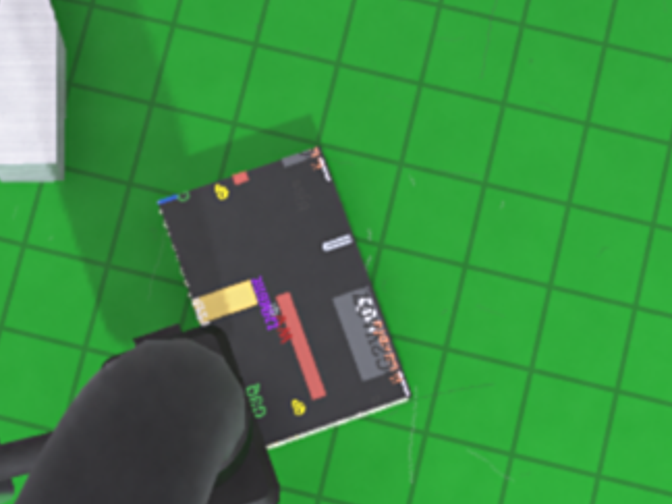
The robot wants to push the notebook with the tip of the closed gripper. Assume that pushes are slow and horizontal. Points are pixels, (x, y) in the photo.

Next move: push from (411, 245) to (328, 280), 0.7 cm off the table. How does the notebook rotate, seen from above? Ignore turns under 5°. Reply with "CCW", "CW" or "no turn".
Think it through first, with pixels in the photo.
In the photo, it goes mostly left.
The center of mass is at (283, 299).
The push's line passes through the center of mass.
Pushing left, through the center of mass, slides it with almost no turn.
Answer: no turn
